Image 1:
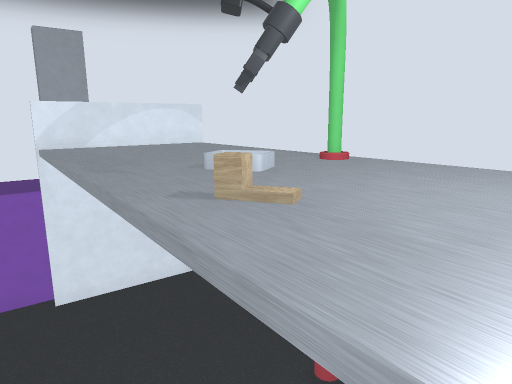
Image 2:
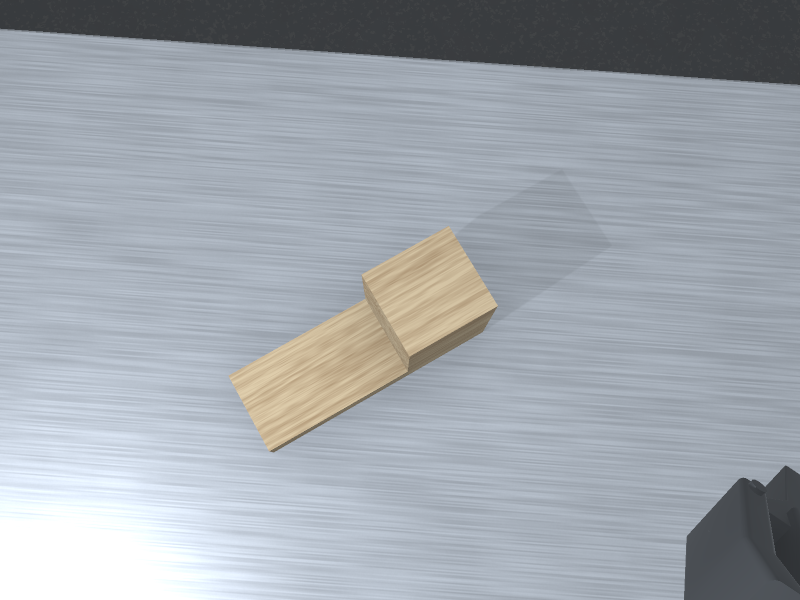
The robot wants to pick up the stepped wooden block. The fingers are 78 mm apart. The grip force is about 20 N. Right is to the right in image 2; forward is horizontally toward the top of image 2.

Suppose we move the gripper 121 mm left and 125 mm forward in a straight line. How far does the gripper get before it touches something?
All the way
